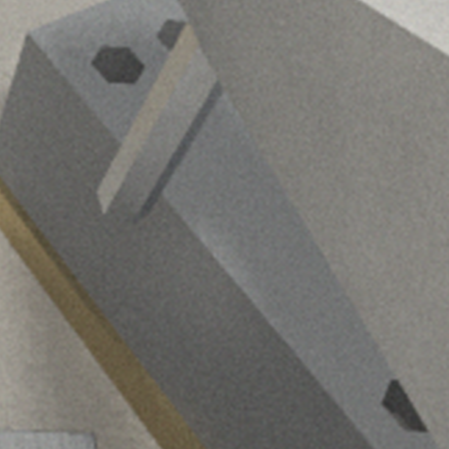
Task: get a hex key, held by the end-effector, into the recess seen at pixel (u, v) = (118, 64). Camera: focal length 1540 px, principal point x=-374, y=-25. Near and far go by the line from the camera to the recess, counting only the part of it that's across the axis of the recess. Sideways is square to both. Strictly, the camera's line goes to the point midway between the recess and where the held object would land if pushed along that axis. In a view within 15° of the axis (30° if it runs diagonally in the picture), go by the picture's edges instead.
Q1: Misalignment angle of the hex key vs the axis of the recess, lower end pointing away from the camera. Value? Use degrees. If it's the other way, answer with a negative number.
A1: 4.2
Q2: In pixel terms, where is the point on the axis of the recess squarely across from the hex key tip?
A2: x=120, y=58
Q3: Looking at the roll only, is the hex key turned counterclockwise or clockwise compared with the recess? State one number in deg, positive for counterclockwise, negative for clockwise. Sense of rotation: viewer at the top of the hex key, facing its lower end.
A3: -21.0
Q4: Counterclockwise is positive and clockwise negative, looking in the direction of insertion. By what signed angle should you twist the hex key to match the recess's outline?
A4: +21.0°
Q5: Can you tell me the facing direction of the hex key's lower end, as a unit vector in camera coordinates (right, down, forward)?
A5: [-0.01, 0.59, 0.81]
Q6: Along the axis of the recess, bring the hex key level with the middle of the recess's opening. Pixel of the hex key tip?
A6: x=119, y=209
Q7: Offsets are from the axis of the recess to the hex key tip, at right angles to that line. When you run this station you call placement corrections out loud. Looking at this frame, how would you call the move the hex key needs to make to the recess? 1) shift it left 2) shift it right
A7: 1
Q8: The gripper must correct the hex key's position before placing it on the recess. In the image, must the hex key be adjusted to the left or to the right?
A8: To the left
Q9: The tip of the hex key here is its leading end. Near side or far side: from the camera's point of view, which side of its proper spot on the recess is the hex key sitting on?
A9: Near side
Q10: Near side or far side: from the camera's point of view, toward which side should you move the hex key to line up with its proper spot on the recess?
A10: Far side
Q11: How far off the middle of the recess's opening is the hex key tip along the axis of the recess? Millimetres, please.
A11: 1.6 mm
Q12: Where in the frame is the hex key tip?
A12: x=122, y=203
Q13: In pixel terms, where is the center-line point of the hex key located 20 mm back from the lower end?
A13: x=162, y=132
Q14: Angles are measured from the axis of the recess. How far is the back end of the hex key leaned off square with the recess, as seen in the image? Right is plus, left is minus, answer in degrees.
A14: 3.0°
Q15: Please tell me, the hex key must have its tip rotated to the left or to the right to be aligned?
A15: To the right.
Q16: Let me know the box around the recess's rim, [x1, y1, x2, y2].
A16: [92, 46, 144, 84]
